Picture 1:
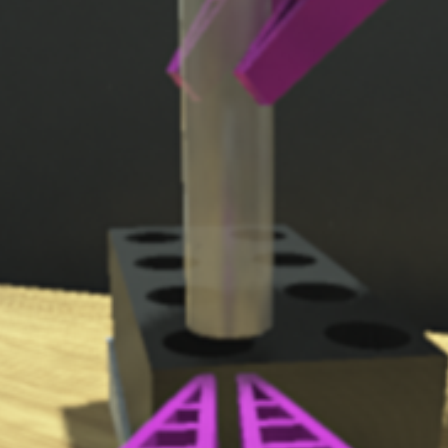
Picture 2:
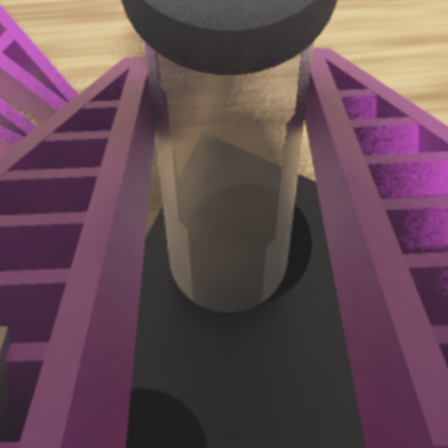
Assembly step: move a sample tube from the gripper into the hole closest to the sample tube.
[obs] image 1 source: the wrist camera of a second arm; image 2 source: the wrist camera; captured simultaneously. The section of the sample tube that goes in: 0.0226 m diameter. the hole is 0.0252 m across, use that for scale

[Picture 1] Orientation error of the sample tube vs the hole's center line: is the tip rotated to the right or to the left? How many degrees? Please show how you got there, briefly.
Tip at [229, 327]
50 mm back along its center line: [227, 140]
If it were straight, that would be at [233, 140]
The difference has a component of 5.7 px to the left
At about 3.96 px/mm, that's 5.7 / 3.96 = 1.4 mm
Its back end leans asin(1.4 / 50) = 2° that way, so its tip points to the right
Final answer: 2° right
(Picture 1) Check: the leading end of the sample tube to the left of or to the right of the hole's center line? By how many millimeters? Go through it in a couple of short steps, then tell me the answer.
Tip at [229, 327], hole at [208, 341]
Gap along the axis ≈ 4.4 mm
Pushed straight in, it lands at [229, 342]
Its miss has a component of 21.3 px to the right
Scale that way ≈ 3.7 px/mm
Offset = 21.3 / 3.7 = 5.8 mm
Final answer: 5.8 mm right
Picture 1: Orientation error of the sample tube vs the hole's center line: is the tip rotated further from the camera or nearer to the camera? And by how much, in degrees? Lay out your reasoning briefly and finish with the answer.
If it were straight, the sample tube would be seen about 72° from end-on
It's seen about 72° from end-on
Its back end leans 72 - 72 = 0°
Final answer: 0°
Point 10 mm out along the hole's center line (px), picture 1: [208, 306]
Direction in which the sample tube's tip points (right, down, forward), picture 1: [0.02, 0.92, 0.39]
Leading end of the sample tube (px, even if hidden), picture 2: [228, 257]
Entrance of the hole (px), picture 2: [247, 242]
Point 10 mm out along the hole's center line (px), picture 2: [247, 225]
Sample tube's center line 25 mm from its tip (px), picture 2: [228, 208]
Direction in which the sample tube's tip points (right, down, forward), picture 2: [0.02, 0.46, 0.89]
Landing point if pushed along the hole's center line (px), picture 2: [228, 264]
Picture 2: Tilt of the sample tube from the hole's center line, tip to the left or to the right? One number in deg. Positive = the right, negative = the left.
-1
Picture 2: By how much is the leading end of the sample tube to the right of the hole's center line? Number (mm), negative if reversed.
-3.9
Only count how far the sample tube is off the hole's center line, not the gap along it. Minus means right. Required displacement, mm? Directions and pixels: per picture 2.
-3.9 mm
